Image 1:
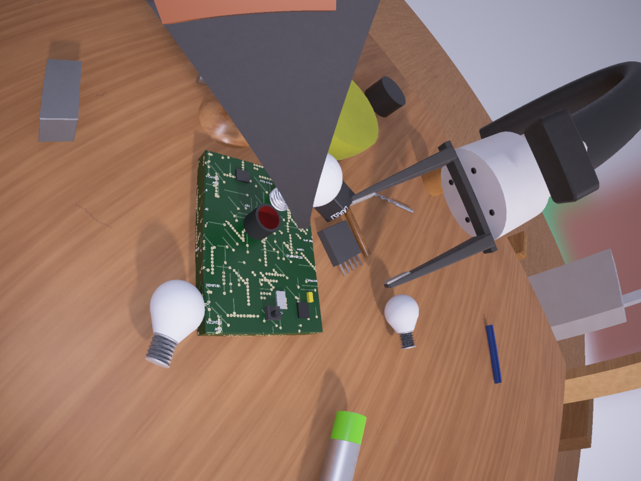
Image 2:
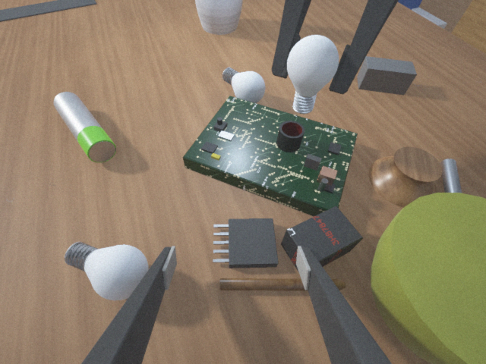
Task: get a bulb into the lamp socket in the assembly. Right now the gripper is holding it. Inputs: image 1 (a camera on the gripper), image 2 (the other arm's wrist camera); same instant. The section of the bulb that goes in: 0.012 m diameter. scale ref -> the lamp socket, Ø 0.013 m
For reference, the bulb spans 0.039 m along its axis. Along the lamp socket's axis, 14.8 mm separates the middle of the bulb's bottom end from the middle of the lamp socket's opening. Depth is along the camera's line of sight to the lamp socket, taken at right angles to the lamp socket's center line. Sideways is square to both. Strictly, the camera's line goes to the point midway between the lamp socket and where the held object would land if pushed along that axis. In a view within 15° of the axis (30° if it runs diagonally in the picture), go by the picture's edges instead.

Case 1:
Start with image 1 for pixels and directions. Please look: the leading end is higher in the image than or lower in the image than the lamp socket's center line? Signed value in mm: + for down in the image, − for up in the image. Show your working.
Leading end at (279, 200), lamp socket at (268, 217)
Gap along the axis ≈ 14.8 mm
Pushed straight in, it lands at (263, 211)
Its miss has a component of 8.0 px up in the image
Scale that way ≈ 1.92 px/mm
Offset = 8.0 / 1.92 = 4.2 mm
=> -4.2
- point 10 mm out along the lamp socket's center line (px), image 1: (279, 210)
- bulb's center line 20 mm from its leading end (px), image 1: (303, 184)
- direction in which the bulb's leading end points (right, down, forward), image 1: [-0.64, 0.28, 0.72]
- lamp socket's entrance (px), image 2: (292, 129)
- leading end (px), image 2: (302, 108)
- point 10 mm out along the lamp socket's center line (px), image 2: (295, 116)
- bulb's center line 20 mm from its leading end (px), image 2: (309, 76)
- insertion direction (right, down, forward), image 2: [-0.02, 0.57, 0.82]
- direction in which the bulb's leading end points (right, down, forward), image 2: [0.03, 0.60, 0.80]
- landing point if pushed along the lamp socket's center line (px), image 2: (297, 127)
